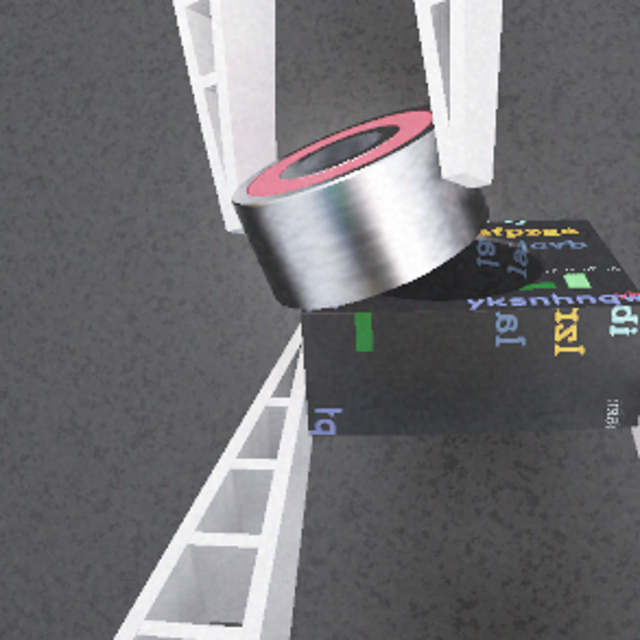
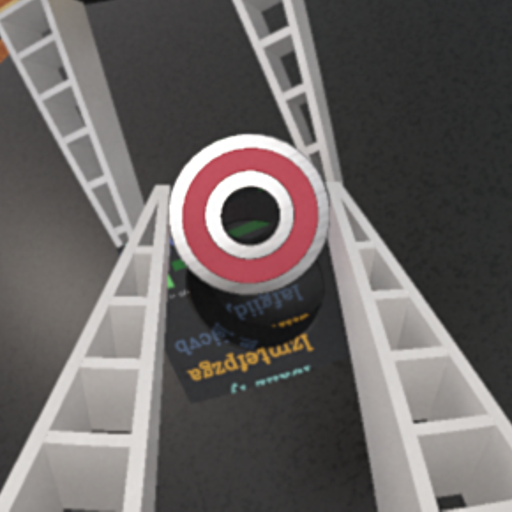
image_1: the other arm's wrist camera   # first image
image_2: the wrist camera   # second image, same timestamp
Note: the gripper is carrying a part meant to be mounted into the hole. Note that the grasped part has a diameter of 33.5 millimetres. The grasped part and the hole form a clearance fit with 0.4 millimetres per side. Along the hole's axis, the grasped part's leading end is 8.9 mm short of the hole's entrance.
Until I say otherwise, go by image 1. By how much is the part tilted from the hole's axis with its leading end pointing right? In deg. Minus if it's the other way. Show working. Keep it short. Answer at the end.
Leading end at (380, 249)
10 mm back along its center line: (354, 187)
If it were straight, that would be at (378, 182)
The difference has a component of 24.1 px left
At about 7.03 px/mm, that's 24.1 / 7.03 = 3.4 mm
Its rear end leans asin(3.4 / 10) = 20° that way, so its leading end points right
Final answer: 20
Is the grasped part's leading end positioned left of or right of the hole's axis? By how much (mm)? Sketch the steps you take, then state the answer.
Leading end at (380, 249), hole at (441, 263)
Gap along the axis ≈ 8.9 mm
Pushed straight in, it lands at (382, 306)
Its miss has a component of 60.2 px left
Scale that way ≈ 6.29 px/mm
Offset = 60.2 / 6.29 = 9.6 mm
Final answer: left, 9.6 mm
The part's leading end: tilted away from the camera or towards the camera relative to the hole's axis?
away
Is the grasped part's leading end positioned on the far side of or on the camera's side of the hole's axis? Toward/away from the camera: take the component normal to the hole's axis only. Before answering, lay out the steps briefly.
Image 1: leading end at (380, 249), hole at (441, 263)
Image 2: leading end at (245, 211), hole at (253, 287)
Let g be the gap along the axis, d the offset away from image 1's camera, and s the offset to the right in image 1
s ≈ -9.6 mm
In image 1 it looks 2.1 mm out along the axis: 0.95 g + 0.32 d + 0.01 s = 2.1
In image 2 it looks -11.4 mm across the axis (right is positive): 0.84 d - 0.54 s = -11.4
Solving: g = 9.0 mm, d = -19.7 mm
Final answer: camera's side
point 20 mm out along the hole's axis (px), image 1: (440, 147)
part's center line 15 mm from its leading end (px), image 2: (250, 215)
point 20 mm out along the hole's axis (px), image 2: (231, 317)
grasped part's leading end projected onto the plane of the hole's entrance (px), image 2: (255, 202)
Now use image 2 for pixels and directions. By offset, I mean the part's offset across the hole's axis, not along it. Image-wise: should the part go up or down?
Down
